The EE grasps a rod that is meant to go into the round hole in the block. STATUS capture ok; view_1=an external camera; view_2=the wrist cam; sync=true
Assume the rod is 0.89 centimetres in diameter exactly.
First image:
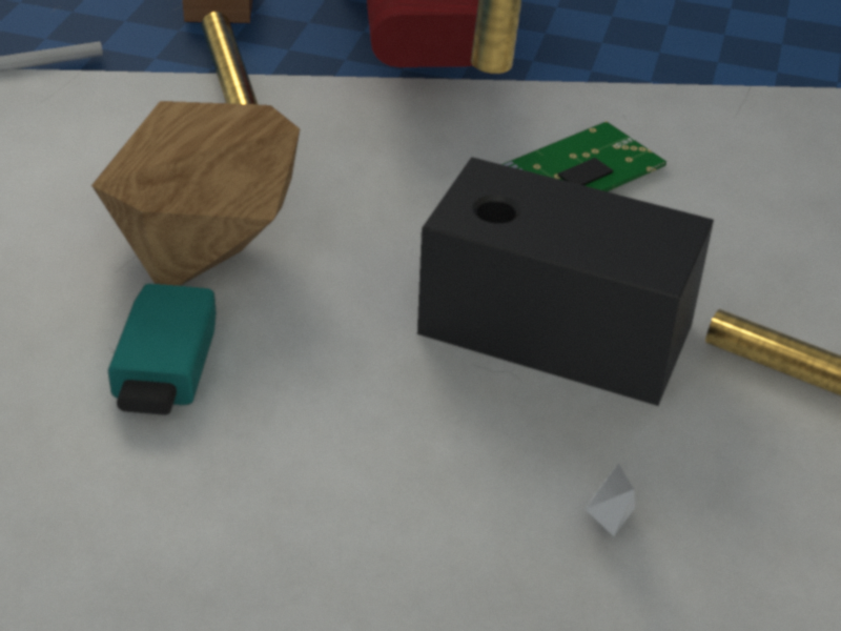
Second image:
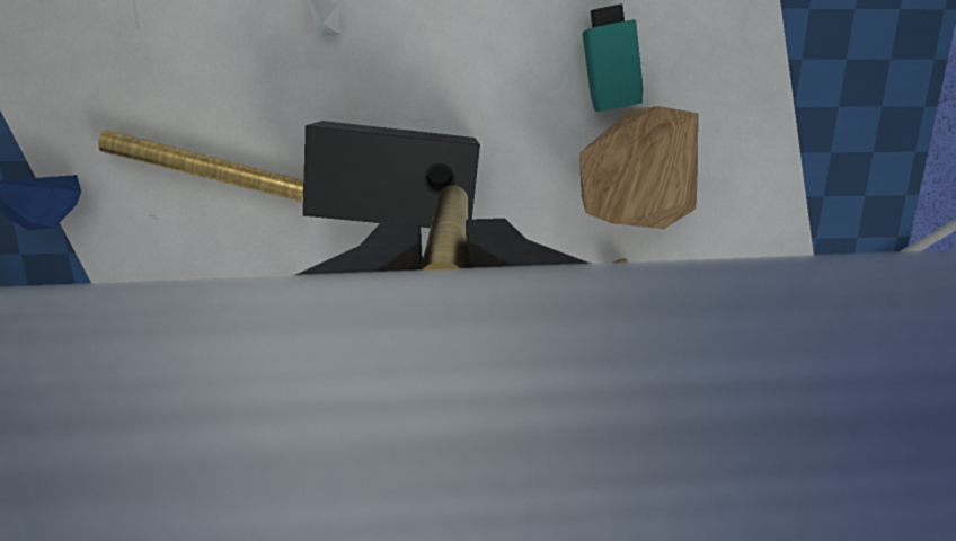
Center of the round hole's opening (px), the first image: (496, 209)
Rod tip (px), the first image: (491, 62)
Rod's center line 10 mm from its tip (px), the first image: (497, 20)
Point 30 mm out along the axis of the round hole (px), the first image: (506, 96)
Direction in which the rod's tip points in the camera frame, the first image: [-0.09, 0.76, 0.64]
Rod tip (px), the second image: (452, 200)
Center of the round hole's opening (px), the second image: (439, 179)
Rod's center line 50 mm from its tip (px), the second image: (447, 246)
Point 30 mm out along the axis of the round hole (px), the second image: (439, 193)
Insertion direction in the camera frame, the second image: [-0.06, -0.29, 0.96]
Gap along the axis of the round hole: 37.3 mm
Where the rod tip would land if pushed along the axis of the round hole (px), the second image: (450, 181)
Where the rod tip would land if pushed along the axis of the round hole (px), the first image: (481, 203)
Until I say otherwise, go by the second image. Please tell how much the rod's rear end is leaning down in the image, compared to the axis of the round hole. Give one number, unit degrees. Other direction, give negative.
1
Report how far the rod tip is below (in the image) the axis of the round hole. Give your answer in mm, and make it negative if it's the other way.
0.9
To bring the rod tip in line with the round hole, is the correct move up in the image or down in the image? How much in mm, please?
Up, 0.9 mm
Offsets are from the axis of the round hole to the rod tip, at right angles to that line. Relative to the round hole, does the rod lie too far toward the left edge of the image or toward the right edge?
It lies too far toward the right edge.
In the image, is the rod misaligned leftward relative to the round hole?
No
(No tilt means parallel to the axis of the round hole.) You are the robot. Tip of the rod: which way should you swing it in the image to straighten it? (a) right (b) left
b
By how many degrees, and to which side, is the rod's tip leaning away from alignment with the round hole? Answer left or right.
3 degrees, right
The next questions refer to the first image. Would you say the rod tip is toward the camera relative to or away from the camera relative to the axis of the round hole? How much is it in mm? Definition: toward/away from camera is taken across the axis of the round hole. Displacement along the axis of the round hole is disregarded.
Away, 1.6 mm
